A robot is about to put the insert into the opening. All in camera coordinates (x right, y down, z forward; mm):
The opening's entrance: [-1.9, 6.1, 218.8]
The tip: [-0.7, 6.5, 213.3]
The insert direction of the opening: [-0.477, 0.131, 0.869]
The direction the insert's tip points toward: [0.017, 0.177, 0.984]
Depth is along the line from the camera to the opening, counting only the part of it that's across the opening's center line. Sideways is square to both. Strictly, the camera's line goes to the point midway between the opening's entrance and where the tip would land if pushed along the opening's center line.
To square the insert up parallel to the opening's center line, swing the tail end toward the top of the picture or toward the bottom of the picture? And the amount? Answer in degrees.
Down, 9 degrees
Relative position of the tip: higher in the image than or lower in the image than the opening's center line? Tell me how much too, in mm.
Lower, 1 mm
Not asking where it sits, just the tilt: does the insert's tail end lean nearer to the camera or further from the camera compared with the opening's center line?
Nearer
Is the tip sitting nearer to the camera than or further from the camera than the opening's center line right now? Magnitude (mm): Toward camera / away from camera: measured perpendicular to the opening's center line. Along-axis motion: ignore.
Nearer, 2 mm
